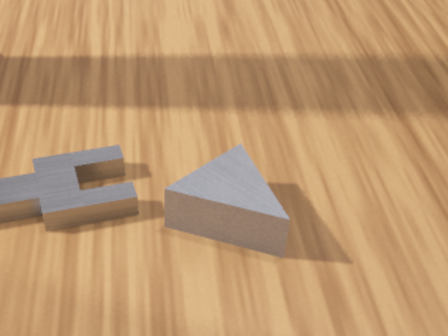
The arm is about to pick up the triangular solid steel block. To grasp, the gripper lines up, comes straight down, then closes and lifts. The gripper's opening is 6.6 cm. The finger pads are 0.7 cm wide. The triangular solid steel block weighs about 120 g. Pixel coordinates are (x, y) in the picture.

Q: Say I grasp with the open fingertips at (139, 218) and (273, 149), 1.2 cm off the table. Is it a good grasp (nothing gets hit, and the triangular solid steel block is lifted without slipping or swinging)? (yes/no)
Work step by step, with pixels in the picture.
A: Way in: clear.
The fingers overlap it by 0.7 cm from their tips.
Width at the pads: 3.9 cm
Once gripped, the pads press on it head-on.
Weight: about 120 g
Center of mass: (229, 201), 1.2 cm horizontally from the middle of where it's gripped
The pads can hold that.
Answer: yes
